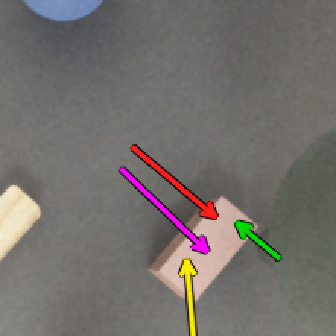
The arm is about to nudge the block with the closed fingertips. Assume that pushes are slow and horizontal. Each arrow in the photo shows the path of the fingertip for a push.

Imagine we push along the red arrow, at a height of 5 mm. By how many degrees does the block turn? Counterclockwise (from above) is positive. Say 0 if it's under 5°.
-34
